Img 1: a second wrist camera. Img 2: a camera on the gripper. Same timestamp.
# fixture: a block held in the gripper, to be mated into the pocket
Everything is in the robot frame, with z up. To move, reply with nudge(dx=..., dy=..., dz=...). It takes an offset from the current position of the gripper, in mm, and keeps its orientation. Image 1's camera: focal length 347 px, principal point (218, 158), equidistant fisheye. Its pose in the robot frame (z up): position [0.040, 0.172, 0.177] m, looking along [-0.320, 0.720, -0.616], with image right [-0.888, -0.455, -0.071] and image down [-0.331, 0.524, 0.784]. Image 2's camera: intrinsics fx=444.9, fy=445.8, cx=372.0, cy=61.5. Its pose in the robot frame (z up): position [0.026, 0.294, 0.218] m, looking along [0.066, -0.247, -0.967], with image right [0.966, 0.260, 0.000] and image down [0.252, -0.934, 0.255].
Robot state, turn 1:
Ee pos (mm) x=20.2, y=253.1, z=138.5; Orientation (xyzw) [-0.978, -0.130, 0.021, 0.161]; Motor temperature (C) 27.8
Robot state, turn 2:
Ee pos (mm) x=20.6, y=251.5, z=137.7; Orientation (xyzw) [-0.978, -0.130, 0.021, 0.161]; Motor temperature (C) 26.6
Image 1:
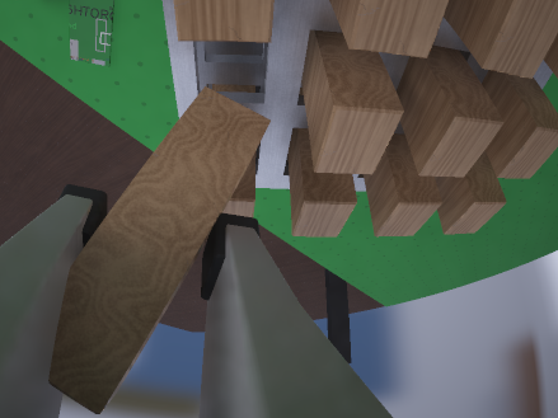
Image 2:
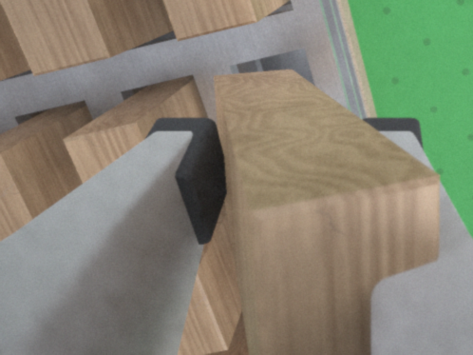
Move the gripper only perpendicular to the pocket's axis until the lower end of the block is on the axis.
nudge(dx=2.3, dy=-3.8, dz=0.0)
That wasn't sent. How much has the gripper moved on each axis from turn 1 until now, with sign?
x=0.4, y=-1.6, z=-0.8
